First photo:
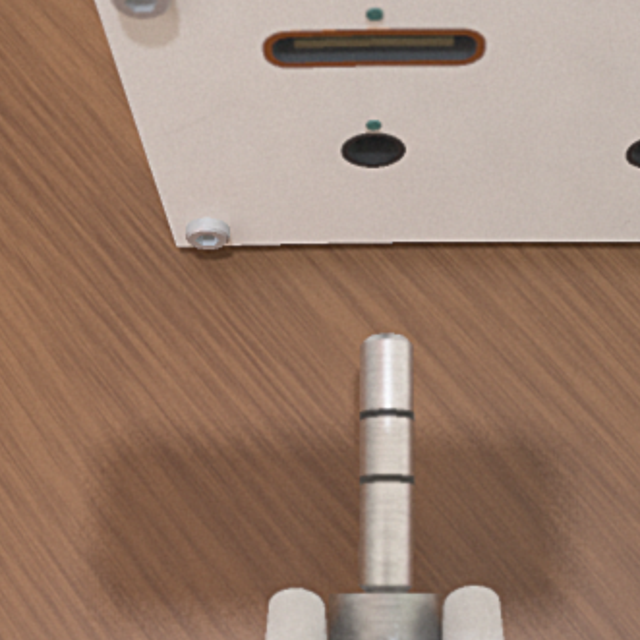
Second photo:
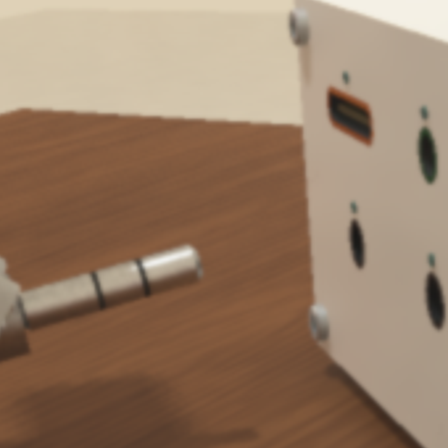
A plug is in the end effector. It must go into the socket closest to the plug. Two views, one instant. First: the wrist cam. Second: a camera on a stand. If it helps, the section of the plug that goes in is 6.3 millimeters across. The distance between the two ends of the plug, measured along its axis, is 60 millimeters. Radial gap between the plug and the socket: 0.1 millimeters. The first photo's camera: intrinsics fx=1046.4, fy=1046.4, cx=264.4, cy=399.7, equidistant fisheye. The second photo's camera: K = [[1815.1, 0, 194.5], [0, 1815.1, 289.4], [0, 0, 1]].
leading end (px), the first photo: (386, 338)
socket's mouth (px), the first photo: (373, 150)
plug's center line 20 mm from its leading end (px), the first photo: (386, 507)
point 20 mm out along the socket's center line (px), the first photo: (378, 288)
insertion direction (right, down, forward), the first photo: [0.02, -0.94, 0.33]
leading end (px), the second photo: (198, 262)
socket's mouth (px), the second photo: (357, 243)
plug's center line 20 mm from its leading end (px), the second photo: (79, 296)
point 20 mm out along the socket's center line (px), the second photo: (239, 259)
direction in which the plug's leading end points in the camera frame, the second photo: [0.95, -0.28, 0.13]
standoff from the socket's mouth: 27.0 mm
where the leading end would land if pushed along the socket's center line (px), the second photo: (358, 240)
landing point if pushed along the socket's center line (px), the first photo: (379, 147)
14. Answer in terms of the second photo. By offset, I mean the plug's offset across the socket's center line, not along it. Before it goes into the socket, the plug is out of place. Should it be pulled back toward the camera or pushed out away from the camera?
Pushed out
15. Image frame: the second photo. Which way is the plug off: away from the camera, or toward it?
toward
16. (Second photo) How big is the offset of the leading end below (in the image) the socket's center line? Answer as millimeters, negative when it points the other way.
-0.5
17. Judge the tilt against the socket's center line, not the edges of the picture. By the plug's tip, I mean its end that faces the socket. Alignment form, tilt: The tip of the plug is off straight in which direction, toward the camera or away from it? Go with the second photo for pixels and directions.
The tip is off straight by 3.1° toward the camera.
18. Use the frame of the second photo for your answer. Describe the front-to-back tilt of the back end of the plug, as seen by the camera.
Leaning away from the camera
